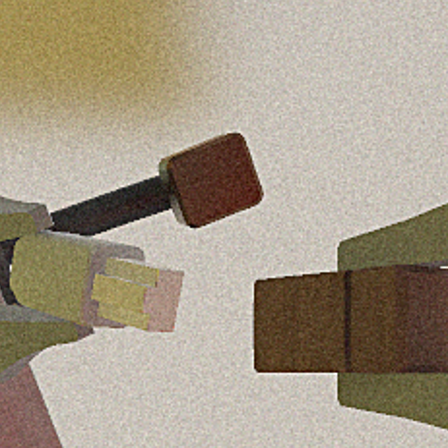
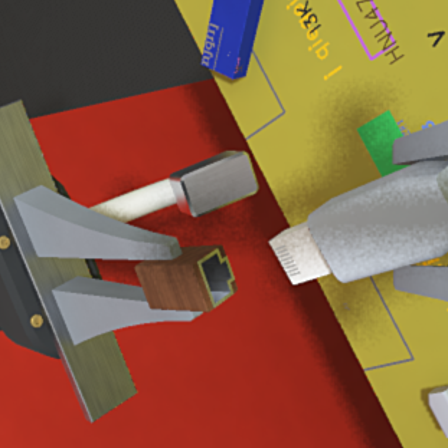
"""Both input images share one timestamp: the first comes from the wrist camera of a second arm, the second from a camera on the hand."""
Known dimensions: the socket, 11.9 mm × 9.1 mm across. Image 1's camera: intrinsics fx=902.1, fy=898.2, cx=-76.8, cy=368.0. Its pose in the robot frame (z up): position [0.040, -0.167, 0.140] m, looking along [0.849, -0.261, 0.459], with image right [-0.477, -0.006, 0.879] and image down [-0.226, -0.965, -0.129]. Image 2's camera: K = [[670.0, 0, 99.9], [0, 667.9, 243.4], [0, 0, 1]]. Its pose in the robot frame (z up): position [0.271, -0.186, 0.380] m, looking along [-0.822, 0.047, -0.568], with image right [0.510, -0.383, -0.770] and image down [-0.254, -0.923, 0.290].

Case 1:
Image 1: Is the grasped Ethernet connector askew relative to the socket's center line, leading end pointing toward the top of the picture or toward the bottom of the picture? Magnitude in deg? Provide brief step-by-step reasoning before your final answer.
Leading end at [166, 301]
30 mm back along its center line: [68, 275]
If it were straight, that would be at [65, 310]
The difference has a component of 35.0 px toward the top of the picture
At about 4.69 px/mm, that's 35.0 / 4.69 = 7.5 mm
Its tail end leans asin(7.5 / 30) = 14° that way, so its leading end points toward the bottom of the picture
=> down, 14 degrees
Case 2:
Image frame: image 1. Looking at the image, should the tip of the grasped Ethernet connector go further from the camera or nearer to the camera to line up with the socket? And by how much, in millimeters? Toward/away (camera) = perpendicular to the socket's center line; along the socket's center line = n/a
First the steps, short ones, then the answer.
Image 1: leading end at [166, 301], socket at [282, 326]
Image 2: leading end at [288, 257], socket at [215, 278]
Let g be the gap along the axis, d the offset away from image 1's camera, and s the offset downward in image 1
s ≈ -5.8 mm
In image 1 it looks 19.7 mm out along the axis: 0.77 g - 0.64 d - 0.02 s = 19.7
In image 2 it looks -4.8 mm across the axis (down is positive): 0.36 d + 0.93 s = -4.8
Solving: g = 26.8 mm, d = 1.7 mm
=> nearer, 1.7 mm
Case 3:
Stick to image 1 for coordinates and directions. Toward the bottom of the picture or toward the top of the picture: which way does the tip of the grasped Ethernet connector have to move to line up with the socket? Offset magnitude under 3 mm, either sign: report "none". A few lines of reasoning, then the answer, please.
Leading end at [166, 301], socket at [282, 326]
Gap along the axis ≈ 26.6 mm
Pushed straight in, it lands at [287, 290]
Its miss has a component of 36.3 px toward the top of the picture
Scale that way ≈ 6.31 px/mm
Offset = 36.3 / 6.31 = 5.8 mm
=> down
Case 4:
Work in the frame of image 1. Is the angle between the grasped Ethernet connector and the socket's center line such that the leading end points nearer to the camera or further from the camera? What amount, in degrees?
nearer, 1 degree
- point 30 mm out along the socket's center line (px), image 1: [149, 333]
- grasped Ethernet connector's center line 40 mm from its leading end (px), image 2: [442, 203]
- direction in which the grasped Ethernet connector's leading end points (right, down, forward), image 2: [-0.49, 0.27, 0.83]
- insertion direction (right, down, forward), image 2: [-0.60, 0.04, 0.80]
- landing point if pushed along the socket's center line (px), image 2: [206, 260]
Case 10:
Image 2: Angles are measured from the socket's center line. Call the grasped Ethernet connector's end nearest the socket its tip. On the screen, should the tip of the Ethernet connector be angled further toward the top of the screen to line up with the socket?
Yes
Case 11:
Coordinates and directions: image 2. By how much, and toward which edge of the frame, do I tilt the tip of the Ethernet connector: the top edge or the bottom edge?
13° toward the top edge
